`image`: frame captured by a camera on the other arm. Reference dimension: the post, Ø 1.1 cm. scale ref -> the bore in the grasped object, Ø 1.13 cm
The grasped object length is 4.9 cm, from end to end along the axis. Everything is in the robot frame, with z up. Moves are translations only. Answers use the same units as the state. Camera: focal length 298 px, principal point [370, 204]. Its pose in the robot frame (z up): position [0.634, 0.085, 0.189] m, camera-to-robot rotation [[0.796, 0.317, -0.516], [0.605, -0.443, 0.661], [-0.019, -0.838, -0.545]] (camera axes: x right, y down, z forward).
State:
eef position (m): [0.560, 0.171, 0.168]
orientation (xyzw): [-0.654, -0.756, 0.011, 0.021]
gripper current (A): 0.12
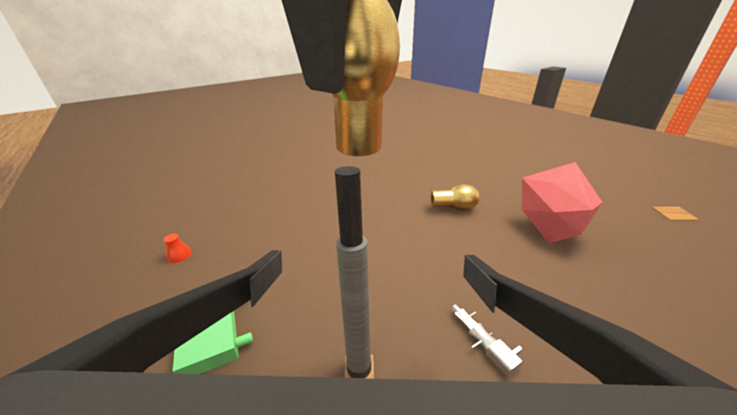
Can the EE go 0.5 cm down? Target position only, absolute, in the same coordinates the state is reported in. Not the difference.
[0.560, 0.171, 0.163]
